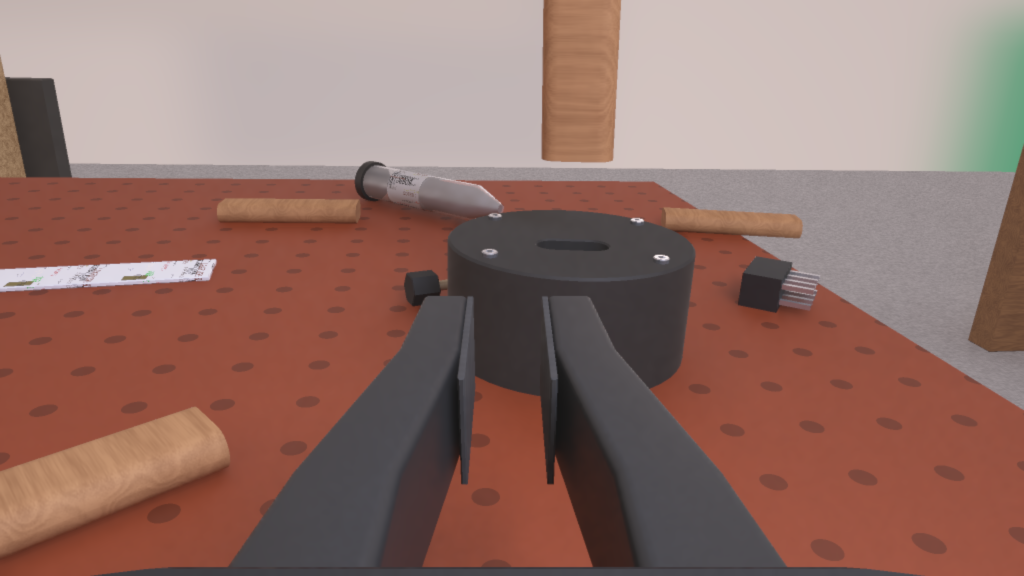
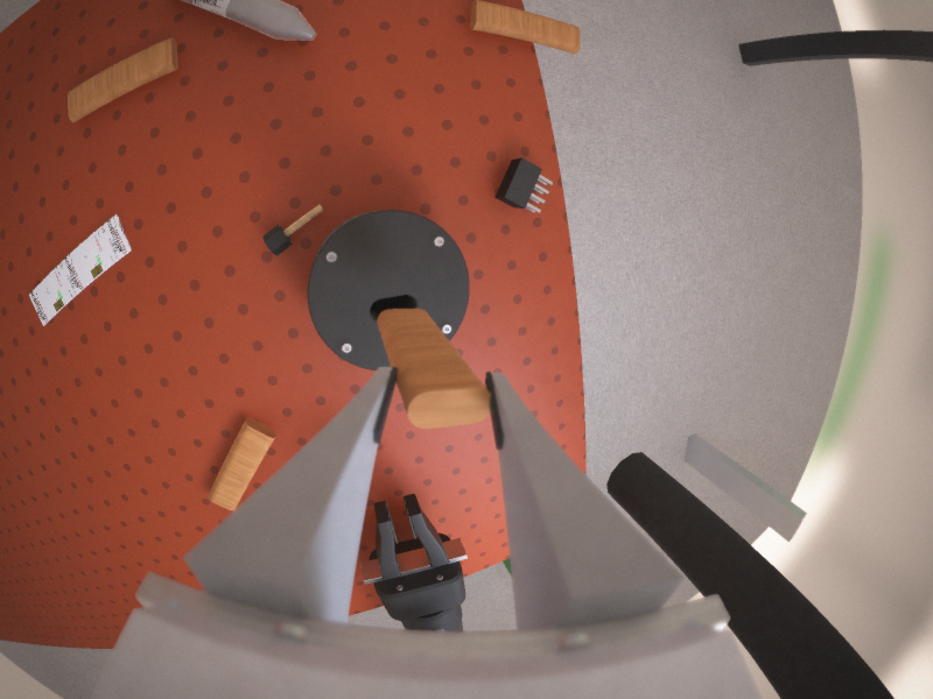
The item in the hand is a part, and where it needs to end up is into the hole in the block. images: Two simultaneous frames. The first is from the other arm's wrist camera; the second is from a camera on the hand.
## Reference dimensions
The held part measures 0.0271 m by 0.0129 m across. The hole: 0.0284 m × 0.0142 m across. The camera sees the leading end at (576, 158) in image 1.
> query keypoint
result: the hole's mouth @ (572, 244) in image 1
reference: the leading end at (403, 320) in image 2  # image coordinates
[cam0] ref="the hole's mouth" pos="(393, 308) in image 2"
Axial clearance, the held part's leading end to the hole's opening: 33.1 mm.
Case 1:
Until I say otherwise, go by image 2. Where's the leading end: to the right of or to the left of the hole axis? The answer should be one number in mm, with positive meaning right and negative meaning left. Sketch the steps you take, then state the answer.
Leading end at (403, 320), hole at (393, 308)
Gap along the axis ≈ 33.1 mm
Pushed straight in, it lands at (392, 305)
Its miss has a component of 0.8 px left
Scale that way ≈ 1.66 px/mm
Offset = 0.8 / 1.66 = 0.5 mm
So: -0.5
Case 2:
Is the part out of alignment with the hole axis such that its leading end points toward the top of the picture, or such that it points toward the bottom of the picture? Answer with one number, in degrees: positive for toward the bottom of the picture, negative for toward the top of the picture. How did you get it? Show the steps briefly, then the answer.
Leading end at (403, 320)
50 mm back along its center line: (423, 358)
If it were straight, that would be at (427, 355)
The difference has a component of 2.6 px toward the bottom of the picture
At about 2.36 px/mm, that's 2.6 / 2.36 = 1.1 mm
Its tail end leans asin(1.1 / 50) = 1° that way, so its leading end points toward the top of the picture
So: -1
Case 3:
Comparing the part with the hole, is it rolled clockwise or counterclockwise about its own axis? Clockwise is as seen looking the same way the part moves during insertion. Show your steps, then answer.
Across its leading end, its midline runs from (377, 321) to (428, 320)
Matched to the hole, that would run from (377, 325) to (428, 316)
So it's rolled about 8° clockwise
So: Clockwise
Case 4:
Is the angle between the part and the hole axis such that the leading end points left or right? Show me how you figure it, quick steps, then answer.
Leading end at (403, 320)
50 mm back along its center line: (423, 358)
If it were straight, that would be at (427, 355)
The difference has a component of 4.1 px left
At about 2.49 px/mm, that's 4.1 / 2.49 = 1.6 mm
Its tail end leans asin(1.6 / 50) = 2° that way, so its leading end points right
So: Right
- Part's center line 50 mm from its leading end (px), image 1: (581, 16)
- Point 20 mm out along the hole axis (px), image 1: (576, 194)
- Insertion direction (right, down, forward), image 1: [-0.03, 0.94, 0.34]
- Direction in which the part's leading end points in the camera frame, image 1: [0.00, 0.93, 0.36]
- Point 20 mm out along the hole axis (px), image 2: (400, 317)
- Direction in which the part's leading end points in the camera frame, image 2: [-0.31, -0.36, 0.88]
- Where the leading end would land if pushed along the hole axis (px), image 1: (571, 243)
